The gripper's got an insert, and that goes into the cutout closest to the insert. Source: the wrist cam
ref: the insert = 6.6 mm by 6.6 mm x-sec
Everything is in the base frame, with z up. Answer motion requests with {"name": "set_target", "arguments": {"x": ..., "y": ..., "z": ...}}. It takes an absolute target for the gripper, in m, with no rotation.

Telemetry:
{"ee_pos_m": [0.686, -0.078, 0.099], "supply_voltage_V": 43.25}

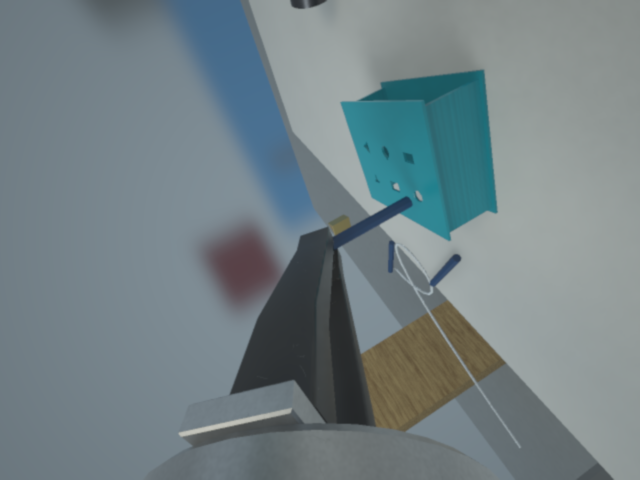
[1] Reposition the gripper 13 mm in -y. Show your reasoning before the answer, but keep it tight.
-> Now at [0.686, -0.078, 0.099]
Move by [0.000, -0.013, 0.000]
x: 0.686 + 0.000 = 0.686
y: -0.078 - 0.013 = -0.091
z: 0.099 + 0.000 = 0.099
Answer: {"name": "set_target", "arguments": {"x": 0.686, "y": -0.091, "z": 0.099}}
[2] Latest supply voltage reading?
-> 43.25 V
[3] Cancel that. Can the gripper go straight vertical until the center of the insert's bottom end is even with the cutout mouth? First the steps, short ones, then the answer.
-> Now at [0.686, -0.078, 0.099]
Move by [0.000, 0.000, -0.006]
x: 0.686 + 0.000 = 0.686
y: -0.078 + 0.000 = -0.078
z: 0.099 - 0.006 = 0.093
Answer: {"name": "set_target", "arguments": {"x": 0.686, "y": -0.078, "z": 0.093}}
